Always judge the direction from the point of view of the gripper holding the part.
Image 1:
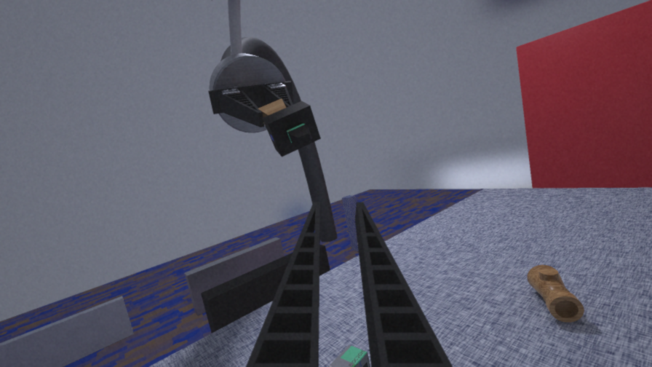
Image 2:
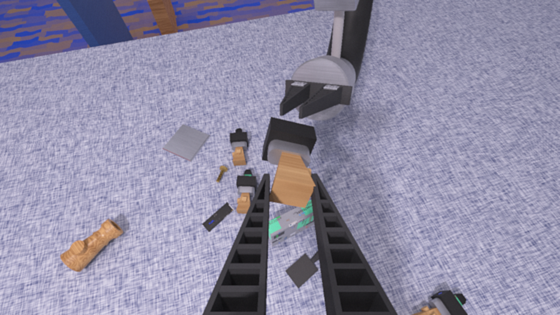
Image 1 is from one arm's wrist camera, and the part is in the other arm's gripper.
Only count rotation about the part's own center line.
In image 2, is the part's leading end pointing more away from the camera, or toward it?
Away
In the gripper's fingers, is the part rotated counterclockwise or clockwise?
Clockwise
